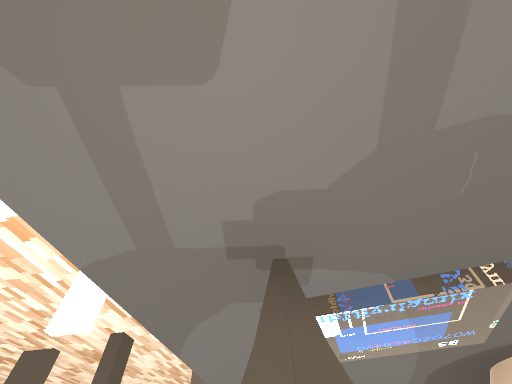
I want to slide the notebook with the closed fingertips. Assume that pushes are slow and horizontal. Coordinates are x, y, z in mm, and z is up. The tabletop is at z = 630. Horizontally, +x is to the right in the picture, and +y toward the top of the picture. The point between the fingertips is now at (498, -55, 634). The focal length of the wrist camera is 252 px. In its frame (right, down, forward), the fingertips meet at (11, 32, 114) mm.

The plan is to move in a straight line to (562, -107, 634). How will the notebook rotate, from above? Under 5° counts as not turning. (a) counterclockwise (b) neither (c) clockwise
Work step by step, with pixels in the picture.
The push goes from (279, 261) to (382, 312).
In the picture, it goes mostly right.
The center of mass is at (380, 325).
The push's line passes above the center of mass.
Pushing right, above the center of mass, turns it clockwise.
Answer: c

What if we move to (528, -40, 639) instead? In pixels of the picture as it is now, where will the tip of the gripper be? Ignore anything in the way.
(359, 247)

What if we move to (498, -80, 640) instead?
(277, 301)

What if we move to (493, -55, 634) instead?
(269, 262)

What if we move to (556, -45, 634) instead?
(416, 245)
